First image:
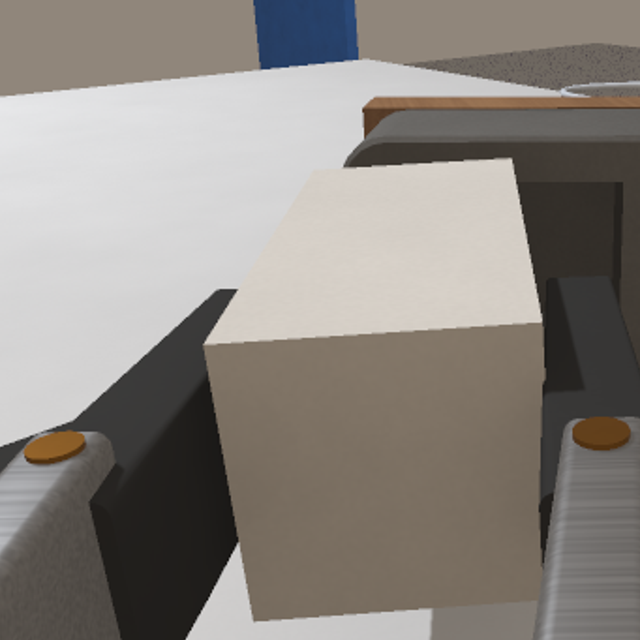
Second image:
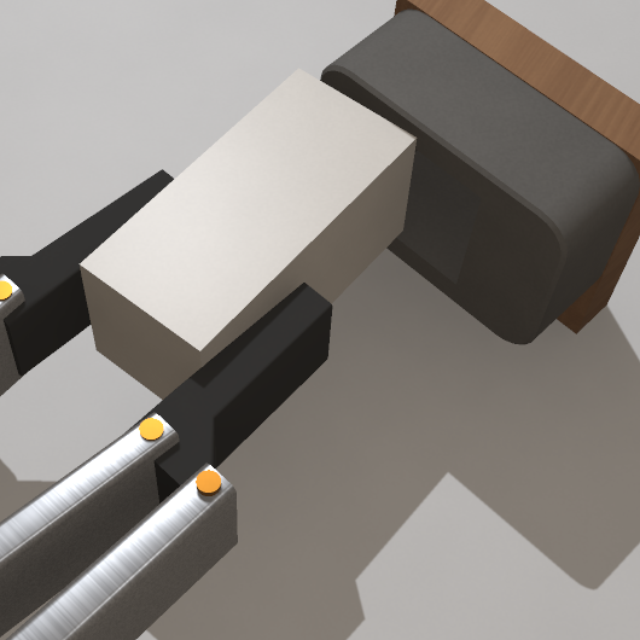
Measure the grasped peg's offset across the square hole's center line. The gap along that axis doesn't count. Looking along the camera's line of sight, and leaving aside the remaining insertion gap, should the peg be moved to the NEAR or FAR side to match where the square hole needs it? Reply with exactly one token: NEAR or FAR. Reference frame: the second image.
NEAR
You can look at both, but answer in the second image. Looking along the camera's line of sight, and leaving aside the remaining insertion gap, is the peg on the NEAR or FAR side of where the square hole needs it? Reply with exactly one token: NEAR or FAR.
FAR
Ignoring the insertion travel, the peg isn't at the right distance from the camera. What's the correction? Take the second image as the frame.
Bring it closer to the camera.
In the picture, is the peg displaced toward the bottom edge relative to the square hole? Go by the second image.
No
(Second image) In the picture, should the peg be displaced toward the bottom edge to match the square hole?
Yes
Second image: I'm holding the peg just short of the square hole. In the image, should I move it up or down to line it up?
down
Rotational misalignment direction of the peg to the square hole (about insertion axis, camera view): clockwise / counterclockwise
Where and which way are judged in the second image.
counterclockwise
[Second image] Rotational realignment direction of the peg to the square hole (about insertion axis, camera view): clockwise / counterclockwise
clockwise
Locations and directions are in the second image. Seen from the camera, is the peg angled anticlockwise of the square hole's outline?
Yes
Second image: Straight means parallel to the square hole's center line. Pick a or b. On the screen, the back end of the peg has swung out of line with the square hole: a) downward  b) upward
a
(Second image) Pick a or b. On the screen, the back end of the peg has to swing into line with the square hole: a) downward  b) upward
b
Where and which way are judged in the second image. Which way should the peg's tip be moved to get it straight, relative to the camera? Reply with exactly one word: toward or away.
toward
